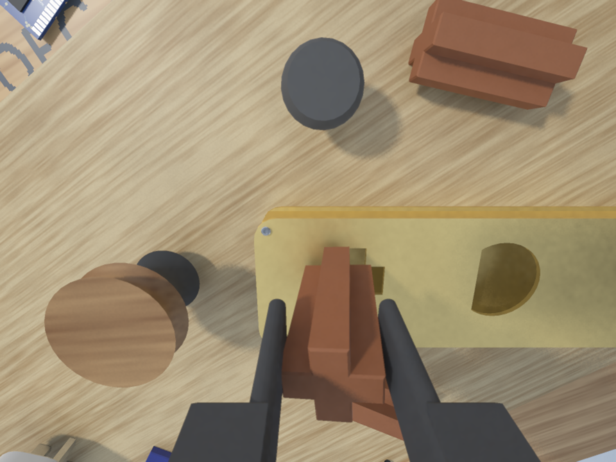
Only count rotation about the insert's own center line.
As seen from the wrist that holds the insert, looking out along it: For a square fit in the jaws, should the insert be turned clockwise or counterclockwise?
Clockwise

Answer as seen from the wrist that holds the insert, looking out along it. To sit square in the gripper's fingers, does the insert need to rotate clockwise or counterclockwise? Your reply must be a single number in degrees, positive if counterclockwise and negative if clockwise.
-5
